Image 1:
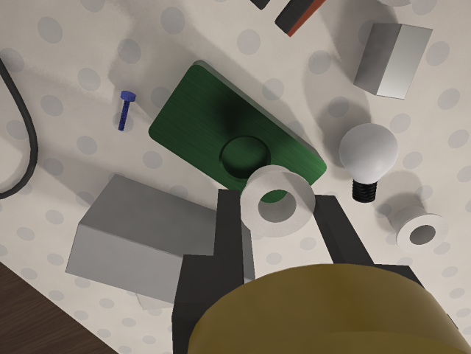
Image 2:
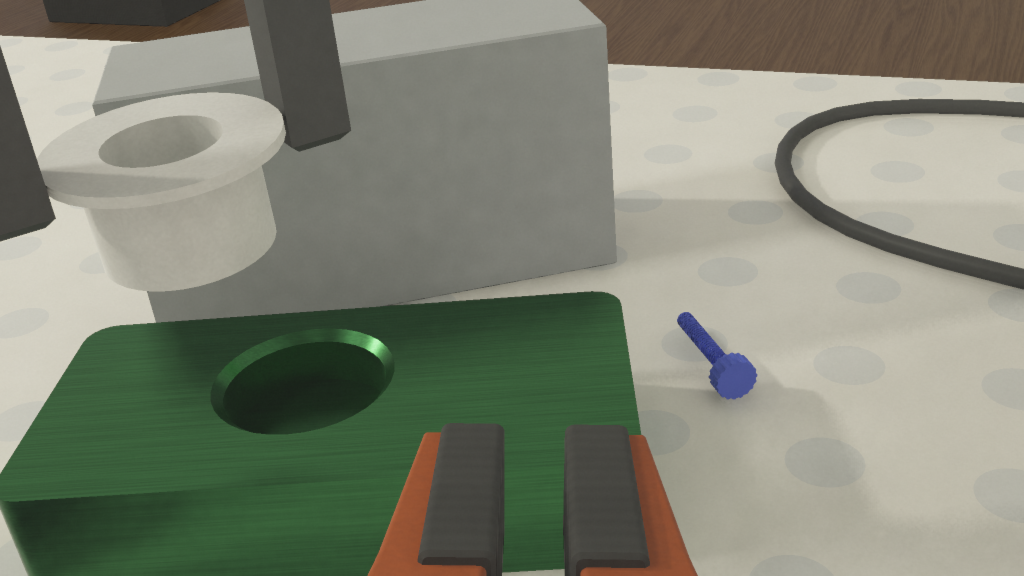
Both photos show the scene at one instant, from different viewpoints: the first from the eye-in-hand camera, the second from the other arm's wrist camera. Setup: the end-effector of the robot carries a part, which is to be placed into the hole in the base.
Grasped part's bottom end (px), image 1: (271, 188)
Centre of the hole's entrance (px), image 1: (244, 159)
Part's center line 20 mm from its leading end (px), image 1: (277, 206)
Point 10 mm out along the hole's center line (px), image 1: (245, 166)
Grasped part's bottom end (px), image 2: (191, 245)
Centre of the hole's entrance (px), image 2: (303, 377)
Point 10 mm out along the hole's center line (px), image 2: (293, 335)
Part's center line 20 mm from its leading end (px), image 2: (162, 143)
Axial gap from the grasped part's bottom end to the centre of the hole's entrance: 34.2 mm
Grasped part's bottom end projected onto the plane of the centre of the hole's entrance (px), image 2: (232, 401)
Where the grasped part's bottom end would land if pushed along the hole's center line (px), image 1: (264, 163)
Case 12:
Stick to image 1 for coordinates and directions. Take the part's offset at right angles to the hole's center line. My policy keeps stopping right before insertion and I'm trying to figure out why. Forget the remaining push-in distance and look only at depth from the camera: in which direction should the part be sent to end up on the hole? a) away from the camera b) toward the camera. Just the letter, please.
b
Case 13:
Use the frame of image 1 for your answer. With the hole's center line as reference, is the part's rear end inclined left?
No
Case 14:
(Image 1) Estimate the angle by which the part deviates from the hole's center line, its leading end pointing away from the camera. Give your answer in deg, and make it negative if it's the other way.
+1
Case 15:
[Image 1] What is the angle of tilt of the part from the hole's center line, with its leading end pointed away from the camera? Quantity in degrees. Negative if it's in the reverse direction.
+1
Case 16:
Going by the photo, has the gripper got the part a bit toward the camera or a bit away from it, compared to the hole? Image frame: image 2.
A bit toward the camera, 1.9 mm.
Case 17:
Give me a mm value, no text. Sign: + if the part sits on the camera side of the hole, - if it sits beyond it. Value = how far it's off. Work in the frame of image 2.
1.9
